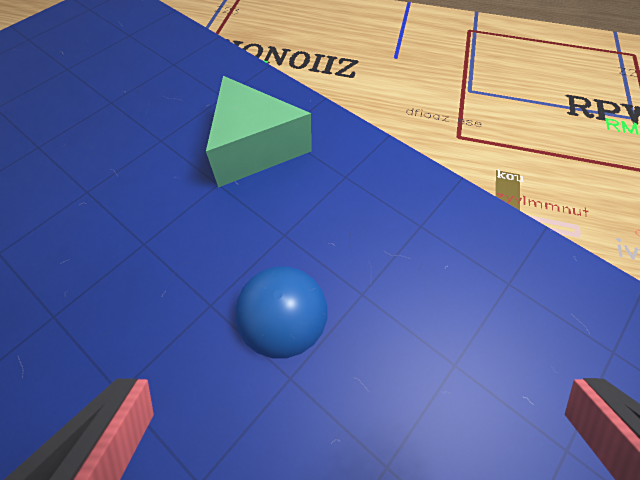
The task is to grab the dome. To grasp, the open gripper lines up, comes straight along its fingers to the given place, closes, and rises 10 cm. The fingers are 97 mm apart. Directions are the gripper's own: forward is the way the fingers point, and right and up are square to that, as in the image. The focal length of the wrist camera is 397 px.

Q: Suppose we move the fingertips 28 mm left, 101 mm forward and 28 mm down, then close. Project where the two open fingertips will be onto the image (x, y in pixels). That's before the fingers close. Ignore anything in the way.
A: [184, 297] and [379, 297]

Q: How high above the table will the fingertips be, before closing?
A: 11 mm

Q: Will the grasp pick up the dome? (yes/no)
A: yes

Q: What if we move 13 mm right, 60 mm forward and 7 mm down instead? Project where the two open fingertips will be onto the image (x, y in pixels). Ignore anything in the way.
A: [249, 298] and [503, 298]

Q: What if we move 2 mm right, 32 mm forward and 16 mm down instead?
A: [204, 366] and [504, 366]
